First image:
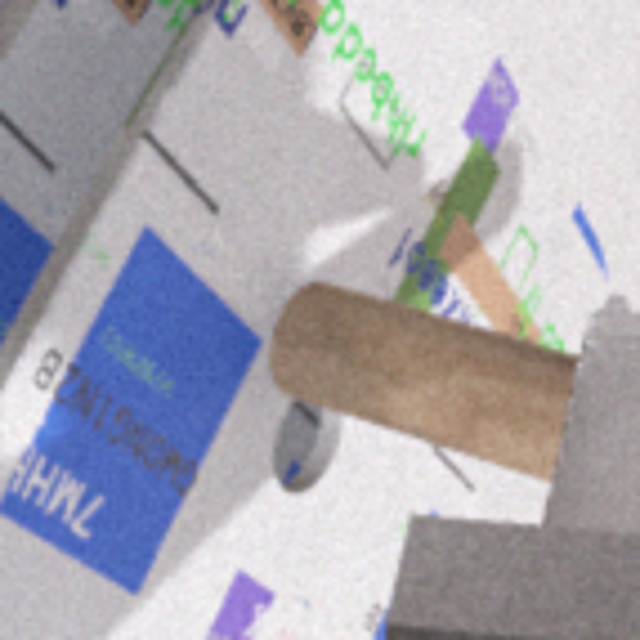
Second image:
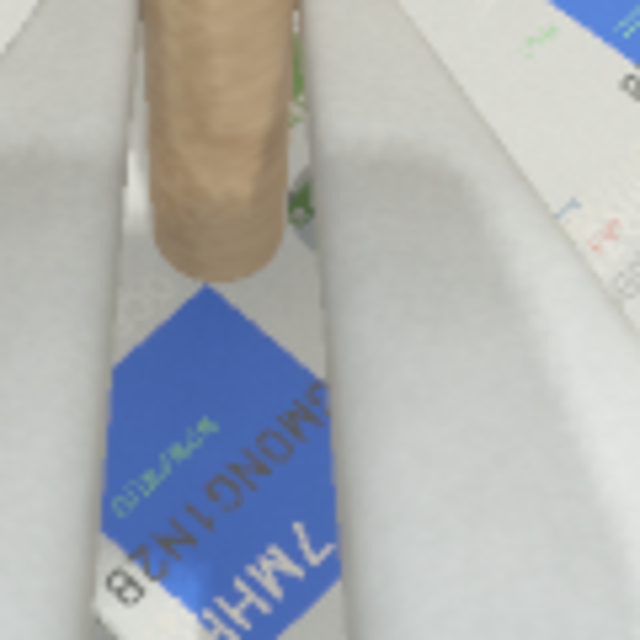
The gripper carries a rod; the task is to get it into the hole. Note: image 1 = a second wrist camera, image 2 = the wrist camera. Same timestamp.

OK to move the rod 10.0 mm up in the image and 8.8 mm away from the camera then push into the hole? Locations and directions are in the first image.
Not yet. That move goes the wrong way. Move the rod 10.0 mm down in the image and 8.8 mm away from the camera. Then slide it straight in.
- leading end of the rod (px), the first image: (306, 339)
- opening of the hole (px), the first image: (309, 439)
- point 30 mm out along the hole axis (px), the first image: (547, 521)
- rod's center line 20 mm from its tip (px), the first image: (469, 389)
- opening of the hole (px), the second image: (353, 207)
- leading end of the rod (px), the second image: (218, 225)
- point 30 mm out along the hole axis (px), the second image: (375, 20)
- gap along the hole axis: 1.4 mm
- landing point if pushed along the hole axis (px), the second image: (218, 233)
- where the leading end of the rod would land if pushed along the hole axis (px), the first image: (295, 335)
